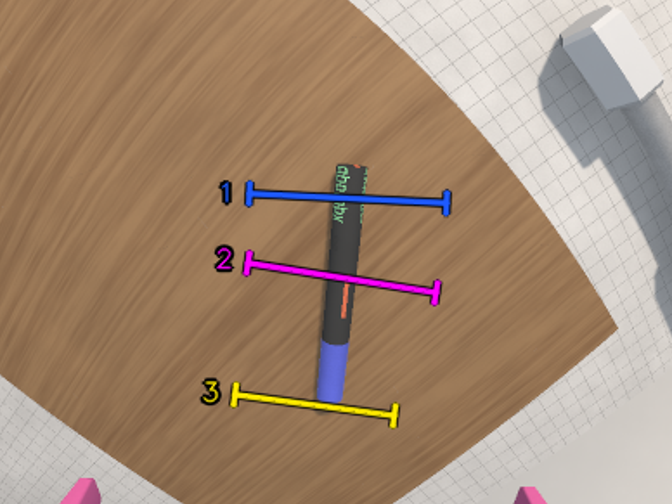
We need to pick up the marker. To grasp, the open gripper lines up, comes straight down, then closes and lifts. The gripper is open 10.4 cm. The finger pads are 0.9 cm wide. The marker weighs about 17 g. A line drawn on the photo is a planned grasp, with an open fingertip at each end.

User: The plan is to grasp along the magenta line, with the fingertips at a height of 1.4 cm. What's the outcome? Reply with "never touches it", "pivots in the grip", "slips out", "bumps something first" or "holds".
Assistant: slips out
